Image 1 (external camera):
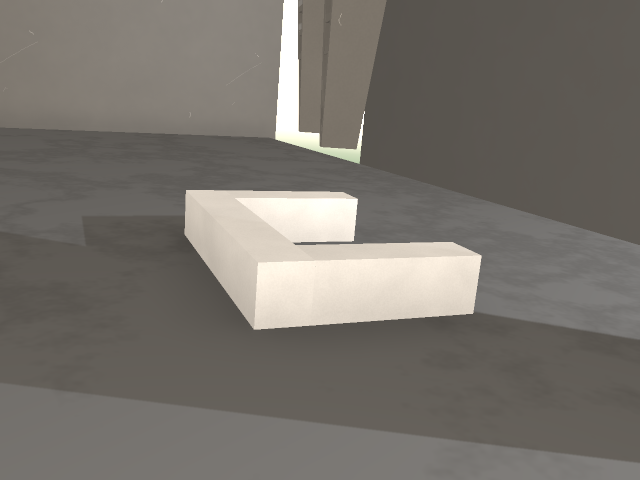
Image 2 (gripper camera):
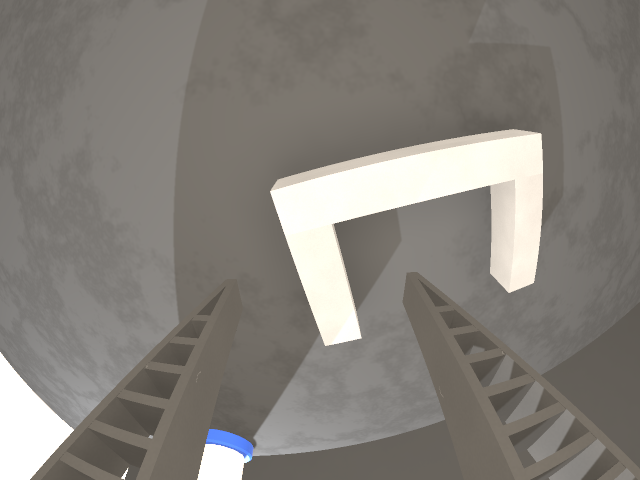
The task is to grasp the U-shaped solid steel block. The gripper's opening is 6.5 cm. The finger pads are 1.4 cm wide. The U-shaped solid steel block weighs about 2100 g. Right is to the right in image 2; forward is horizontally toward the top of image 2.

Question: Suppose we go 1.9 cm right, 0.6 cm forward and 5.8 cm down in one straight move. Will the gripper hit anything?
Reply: Yes
